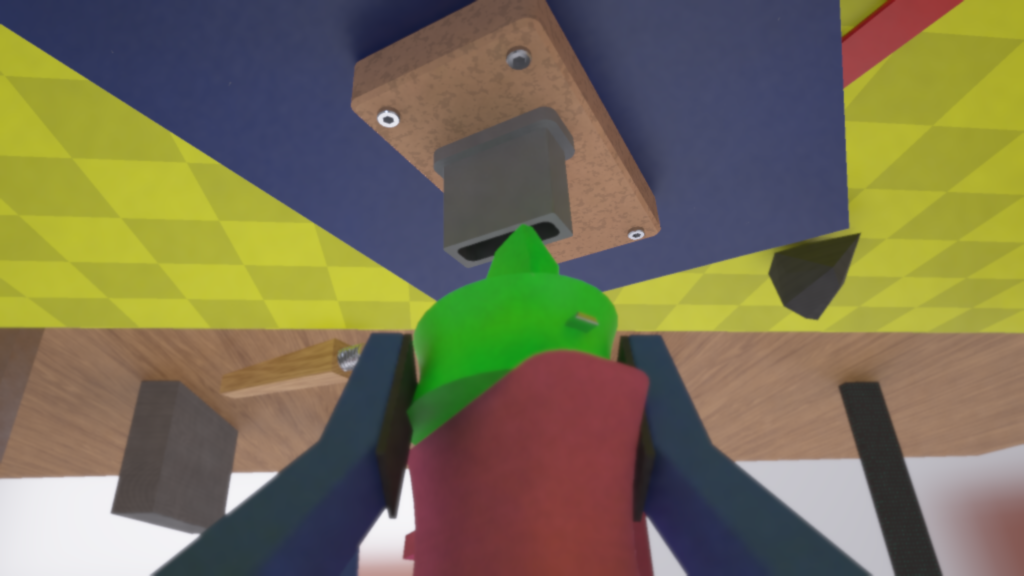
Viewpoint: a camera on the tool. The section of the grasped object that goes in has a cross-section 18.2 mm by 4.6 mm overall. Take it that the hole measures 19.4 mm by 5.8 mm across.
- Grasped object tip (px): [513, 241]
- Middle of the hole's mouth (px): [507, 242]
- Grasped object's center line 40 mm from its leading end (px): [511, 506]
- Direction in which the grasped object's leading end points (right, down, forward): [0.01, -0.82, 0.58]
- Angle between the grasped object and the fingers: 19°
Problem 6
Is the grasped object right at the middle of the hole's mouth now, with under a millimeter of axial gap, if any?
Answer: No
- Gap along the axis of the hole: 8 mm
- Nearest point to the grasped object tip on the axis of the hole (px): [509, 282]
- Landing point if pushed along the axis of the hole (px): [511, 198]
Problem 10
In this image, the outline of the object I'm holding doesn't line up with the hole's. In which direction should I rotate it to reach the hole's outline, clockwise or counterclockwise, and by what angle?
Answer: Clockwise, 31°.
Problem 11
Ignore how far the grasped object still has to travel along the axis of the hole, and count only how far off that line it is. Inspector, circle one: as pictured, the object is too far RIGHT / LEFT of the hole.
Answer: Right
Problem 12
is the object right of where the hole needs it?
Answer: yes
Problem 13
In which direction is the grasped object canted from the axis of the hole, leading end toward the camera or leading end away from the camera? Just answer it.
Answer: Away
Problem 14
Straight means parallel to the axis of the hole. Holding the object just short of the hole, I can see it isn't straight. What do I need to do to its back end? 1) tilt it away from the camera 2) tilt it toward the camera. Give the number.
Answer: 1
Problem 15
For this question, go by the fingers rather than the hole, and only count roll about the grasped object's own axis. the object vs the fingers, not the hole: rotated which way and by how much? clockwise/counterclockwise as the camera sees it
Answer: clockwise, 31°
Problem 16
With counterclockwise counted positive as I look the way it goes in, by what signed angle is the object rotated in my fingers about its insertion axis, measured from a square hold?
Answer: -31°
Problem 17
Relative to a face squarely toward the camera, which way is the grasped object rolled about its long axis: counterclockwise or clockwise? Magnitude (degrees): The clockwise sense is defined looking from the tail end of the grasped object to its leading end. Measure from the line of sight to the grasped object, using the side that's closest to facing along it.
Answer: Clockwise, 31°
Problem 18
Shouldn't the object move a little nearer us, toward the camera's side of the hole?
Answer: No
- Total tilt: 9°
